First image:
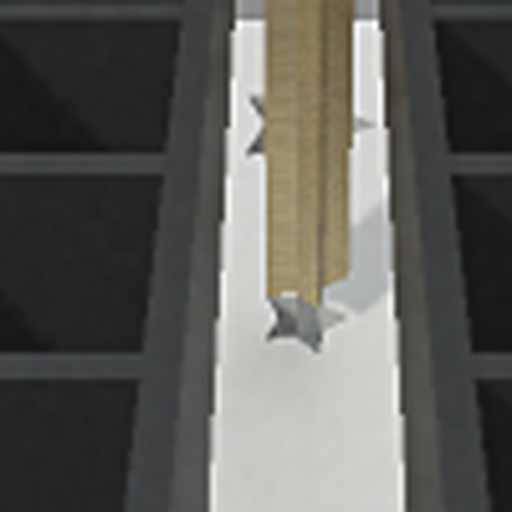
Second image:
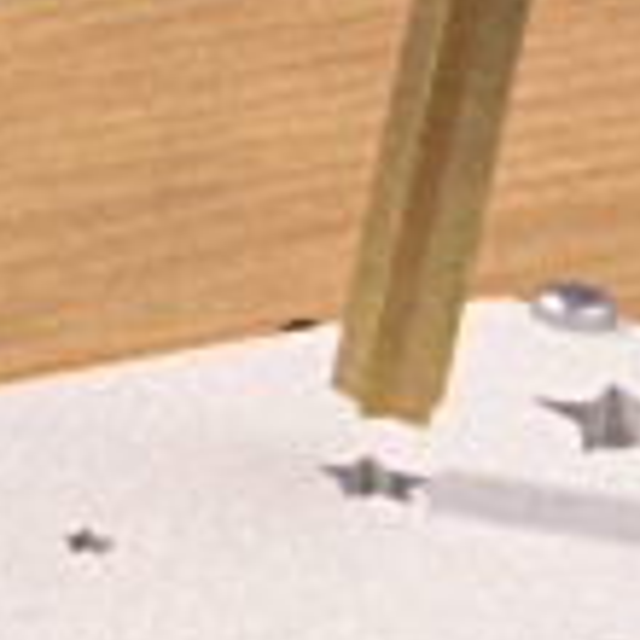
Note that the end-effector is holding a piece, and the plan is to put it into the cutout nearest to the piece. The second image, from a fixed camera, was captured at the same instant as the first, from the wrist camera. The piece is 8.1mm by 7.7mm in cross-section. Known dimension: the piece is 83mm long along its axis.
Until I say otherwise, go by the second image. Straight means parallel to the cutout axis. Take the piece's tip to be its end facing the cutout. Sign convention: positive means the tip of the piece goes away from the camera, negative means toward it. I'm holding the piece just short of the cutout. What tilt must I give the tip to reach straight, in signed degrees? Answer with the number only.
1.9
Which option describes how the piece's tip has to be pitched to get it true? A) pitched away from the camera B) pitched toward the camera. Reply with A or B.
A
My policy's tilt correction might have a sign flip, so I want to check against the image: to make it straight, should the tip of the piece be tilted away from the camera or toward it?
The tip should be tilted away from the camera.
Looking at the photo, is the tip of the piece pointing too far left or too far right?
It's pointing too far left.
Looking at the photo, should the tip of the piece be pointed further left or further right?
It should be pointed further right.
